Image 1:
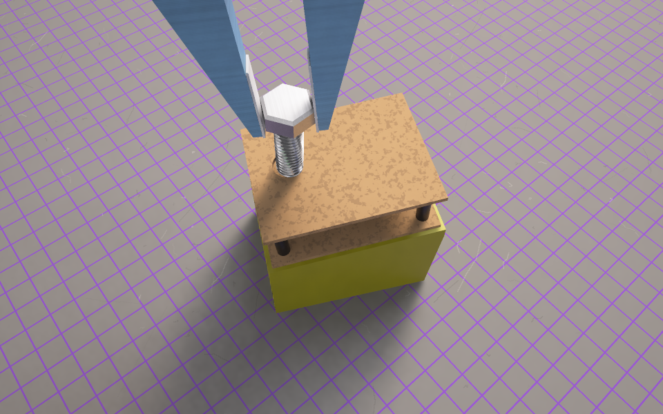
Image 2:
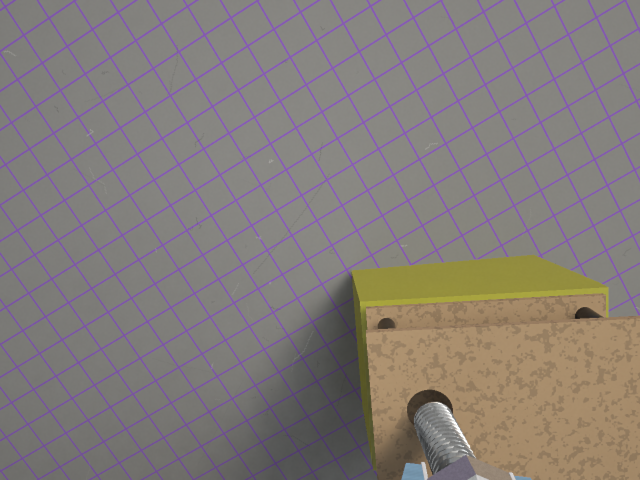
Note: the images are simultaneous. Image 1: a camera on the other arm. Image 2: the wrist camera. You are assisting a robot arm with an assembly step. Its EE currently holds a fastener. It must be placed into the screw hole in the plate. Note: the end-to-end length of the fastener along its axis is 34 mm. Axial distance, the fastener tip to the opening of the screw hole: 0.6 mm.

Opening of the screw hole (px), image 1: (287, 164)
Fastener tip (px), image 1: (289, 166)
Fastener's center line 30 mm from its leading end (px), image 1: (287, 110)
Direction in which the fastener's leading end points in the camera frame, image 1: [-0.05, 0.52, 0.86]
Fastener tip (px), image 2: (432, 419)
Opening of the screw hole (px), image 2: (429, 410)
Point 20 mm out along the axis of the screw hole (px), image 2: (442, 461)
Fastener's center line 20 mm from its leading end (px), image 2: (456, 472)
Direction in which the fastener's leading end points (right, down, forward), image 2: [-0.01, -0.17, 0.98]
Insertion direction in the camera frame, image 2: [0.09, -0.16, 0.98]
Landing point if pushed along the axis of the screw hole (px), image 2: (432, 417)
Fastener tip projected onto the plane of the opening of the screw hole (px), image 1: (290, 167)

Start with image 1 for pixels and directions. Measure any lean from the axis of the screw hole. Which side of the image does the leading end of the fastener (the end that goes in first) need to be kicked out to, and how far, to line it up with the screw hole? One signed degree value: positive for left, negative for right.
-6°

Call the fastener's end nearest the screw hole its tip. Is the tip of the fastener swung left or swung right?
It's swung left.

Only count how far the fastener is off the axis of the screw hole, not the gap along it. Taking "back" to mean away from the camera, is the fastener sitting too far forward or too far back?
too far forward

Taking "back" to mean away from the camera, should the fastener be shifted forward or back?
back
